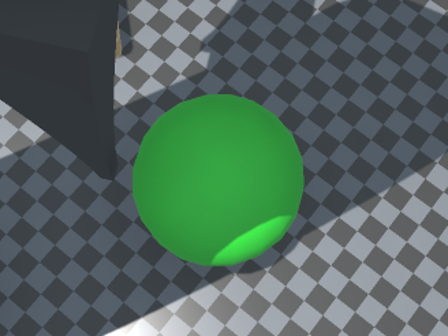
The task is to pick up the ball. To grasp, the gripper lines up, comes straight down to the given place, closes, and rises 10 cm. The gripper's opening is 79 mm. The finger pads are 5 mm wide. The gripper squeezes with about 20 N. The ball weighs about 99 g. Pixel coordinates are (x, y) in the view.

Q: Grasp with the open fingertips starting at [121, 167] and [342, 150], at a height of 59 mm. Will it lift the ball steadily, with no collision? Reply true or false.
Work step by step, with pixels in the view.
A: Way in: clear.
The fingers overlap it by 9 mm from their tips.
They meet a corner or a slope.
That's too steep for friction to hold.
Answer: false
